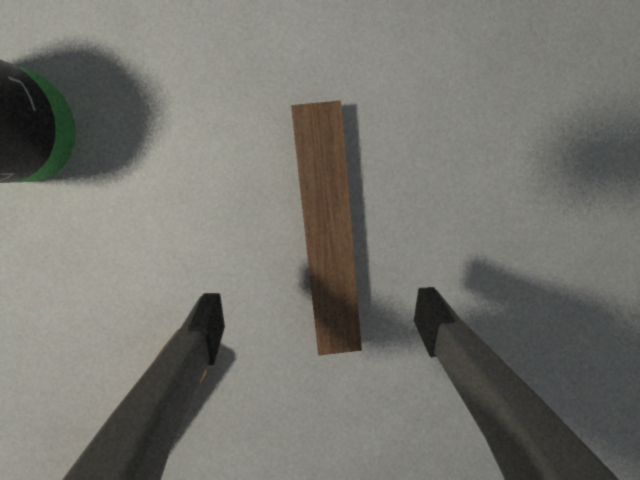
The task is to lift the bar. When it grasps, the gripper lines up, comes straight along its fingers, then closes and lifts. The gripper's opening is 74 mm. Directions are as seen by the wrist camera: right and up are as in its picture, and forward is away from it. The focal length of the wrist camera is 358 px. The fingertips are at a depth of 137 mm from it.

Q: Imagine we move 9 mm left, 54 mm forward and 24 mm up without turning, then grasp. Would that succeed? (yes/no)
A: yes

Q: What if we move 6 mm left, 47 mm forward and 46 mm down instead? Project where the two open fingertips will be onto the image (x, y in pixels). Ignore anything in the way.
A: (236, 382) and (380, 377)

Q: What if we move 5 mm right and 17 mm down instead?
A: (237, 353) and (429, 347)
